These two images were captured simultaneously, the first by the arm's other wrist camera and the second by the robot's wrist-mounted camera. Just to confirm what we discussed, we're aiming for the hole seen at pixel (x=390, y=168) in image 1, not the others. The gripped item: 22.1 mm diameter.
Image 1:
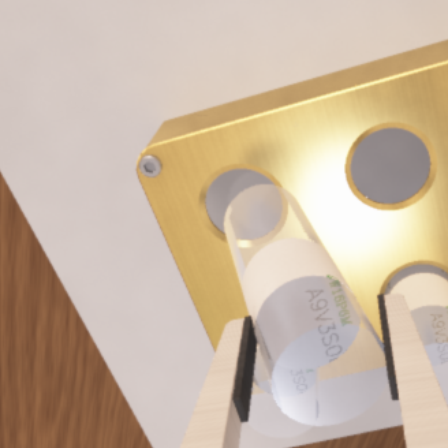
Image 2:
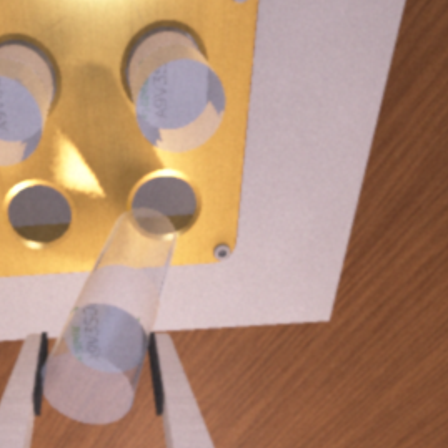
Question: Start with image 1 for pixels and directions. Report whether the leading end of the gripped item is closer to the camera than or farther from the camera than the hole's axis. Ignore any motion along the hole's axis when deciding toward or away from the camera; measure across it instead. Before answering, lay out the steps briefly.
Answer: Image 1: tip at (263, 221), hole at (390, 168)
Image 2: tip at (144, 237), hole at (39, 215)
Let g be the gap along the axis, d the offset away from image 1's camera, and s the offset to the right in image 1
s ≈ -36.3 mm
In image 1 it looks 5.2 mm out along the axis: 0.36 g + 0.9 d + 0.23 s = 5.2
In image 2 it looks -0.8 mm out along the axis: 0.44 g - 0.9 d + 0.06 s = -0.8
Solving: g = 18.7 mm, d = 7.6 mm
Answer: farther
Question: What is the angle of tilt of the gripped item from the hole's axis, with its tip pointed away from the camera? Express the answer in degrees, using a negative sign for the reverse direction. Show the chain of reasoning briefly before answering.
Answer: If it were straight, the gripped item would be seen about 25° from end-on
It's seen about 23° from end-on
Its rear end leans 25 - 23 = 2° closer to the camera, so its tip points farther from the camera
Answer: 2
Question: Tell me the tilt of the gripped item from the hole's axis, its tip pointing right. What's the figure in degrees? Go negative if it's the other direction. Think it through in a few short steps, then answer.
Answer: Tip at (263, 221)
50 mm back along its center line: (301, 307)
If it were straight, that would be at (245, 319)
The difference has a component of 55.4 px right
At about 4.68 px/mm, that's 55.4 / 4.68 = 11.8 mm
Its rear end leans asin(11.8 / 50) = 14° that way, so its tip points left
Answer: -14
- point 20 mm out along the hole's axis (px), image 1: (396, 194)
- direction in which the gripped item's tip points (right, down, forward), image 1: [-0.23, -0.48, 0.85]
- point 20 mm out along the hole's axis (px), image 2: (34, 241)
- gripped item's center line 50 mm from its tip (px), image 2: (111, 322)
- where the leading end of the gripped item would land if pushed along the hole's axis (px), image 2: (140, 212)
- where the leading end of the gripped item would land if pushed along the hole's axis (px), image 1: (268, 195)
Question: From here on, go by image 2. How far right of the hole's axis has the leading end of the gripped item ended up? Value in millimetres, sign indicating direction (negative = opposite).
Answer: 37.0
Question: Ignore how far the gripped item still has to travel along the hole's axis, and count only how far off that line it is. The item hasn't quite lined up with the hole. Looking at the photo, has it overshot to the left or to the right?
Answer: It has overshot to the right.
